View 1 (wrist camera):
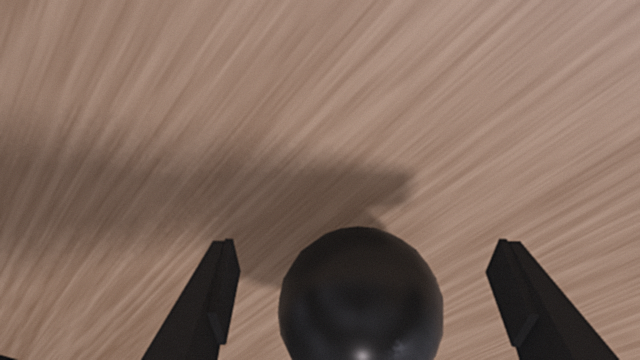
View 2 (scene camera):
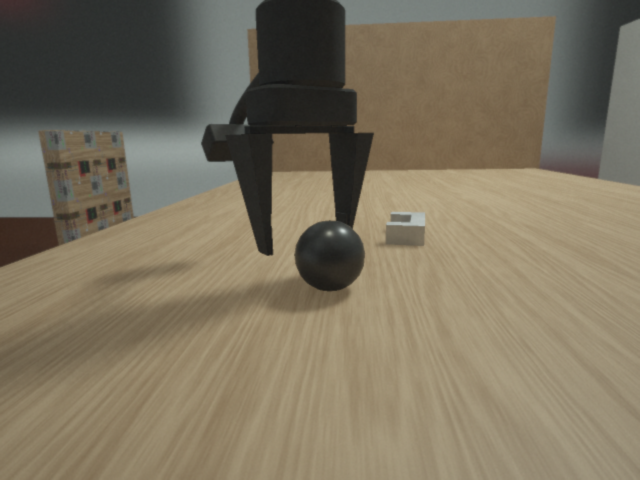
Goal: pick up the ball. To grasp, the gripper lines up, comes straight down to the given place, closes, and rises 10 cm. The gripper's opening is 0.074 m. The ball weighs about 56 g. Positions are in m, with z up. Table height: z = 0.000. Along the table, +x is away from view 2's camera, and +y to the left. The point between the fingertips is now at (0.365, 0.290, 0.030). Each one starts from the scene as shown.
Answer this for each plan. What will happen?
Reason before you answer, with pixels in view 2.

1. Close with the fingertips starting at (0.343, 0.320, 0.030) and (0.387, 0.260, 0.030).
Open fingertips: (268, 253) and (340, 239)
Their height above the table: 0.030 m
Way in: clear.
The fingers overlap it by 0.013 m from their tips.
They only catch its edge, so the first finger pushes it aside.
Answer: A finger catches its edge, and pushes it aside.

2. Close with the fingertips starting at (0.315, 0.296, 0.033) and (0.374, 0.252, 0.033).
Open fingertips: (296, 258) and (350, 238)
Their height above the table: 0.033 m
Way in: clear.
The fingers overlap it by 0.023 m from their tips.
Width at the pads: 0.054 m
Once gripped, the pads press on it about 10° from head-on.
Weight: about 56 g
Center of mass: (329, 255), 0.005 m horizontally from the middle of where it's gripped
The pads can hold that.
Answer: It's held firmly, and lifts cleanly.
